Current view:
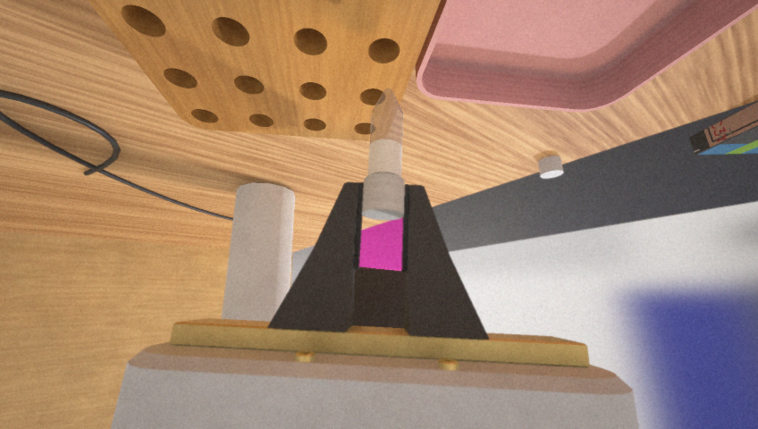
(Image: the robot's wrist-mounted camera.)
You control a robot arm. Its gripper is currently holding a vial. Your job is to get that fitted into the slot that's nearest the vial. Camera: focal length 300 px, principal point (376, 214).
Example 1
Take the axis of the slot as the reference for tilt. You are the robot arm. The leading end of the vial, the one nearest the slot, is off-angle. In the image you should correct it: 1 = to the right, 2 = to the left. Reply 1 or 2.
2

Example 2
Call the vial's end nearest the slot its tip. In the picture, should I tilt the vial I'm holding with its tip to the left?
Yes

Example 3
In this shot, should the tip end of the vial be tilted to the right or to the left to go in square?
It should be tilted to the left.

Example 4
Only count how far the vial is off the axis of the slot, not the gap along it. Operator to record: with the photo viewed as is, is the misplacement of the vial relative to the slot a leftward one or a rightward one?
Rightward

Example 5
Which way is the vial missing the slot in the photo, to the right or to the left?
It's missing it to the right.

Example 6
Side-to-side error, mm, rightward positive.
1.2 mm

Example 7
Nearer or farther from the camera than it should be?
nearer

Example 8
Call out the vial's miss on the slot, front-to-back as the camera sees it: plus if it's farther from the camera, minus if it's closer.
-2.5 mm

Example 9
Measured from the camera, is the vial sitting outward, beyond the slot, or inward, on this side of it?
Inward
